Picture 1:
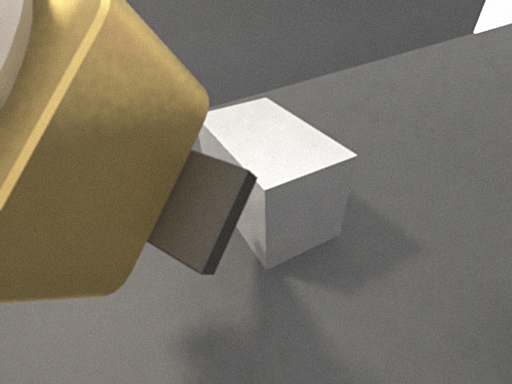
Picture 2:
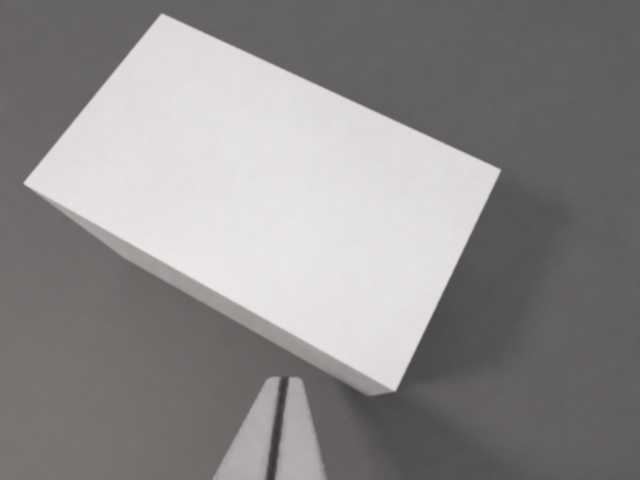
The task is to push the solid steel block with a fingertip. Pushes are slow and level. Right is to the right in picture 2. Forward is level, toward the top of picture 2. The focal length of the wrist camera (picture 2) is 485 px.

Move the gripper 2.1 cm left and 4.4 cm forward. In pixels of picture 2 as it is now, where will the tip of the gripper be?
(215, 227)

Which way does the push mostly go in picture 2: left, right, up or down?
up

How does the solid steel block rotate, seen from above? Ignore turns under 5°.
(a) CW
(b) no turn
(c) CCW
a
